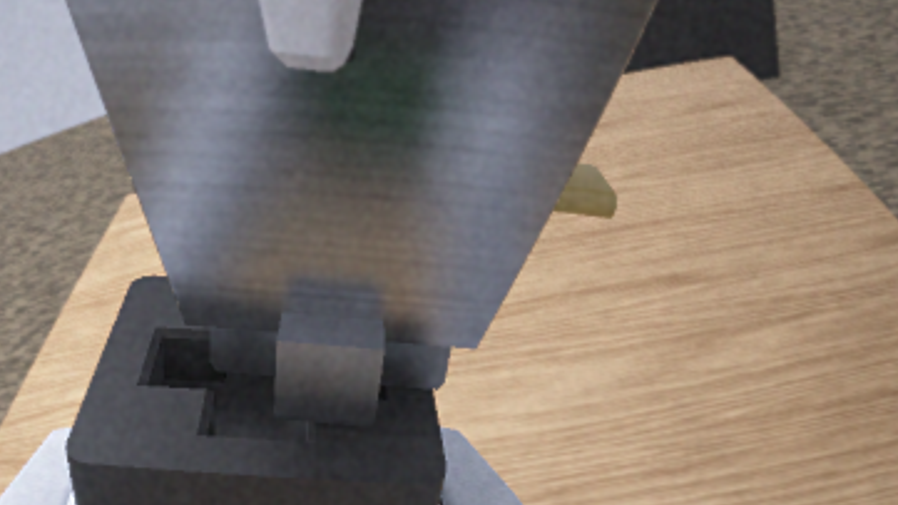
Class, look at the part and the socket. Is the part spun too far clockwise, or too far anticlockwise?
clockwise

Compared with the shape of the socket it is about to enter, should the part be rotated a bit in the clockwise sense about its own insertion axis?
No

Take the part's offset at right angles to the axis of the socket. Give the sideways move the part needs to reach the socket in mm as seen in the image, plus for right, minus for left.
-8 mm

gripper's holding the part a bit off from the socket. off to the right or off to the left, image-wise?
to the right
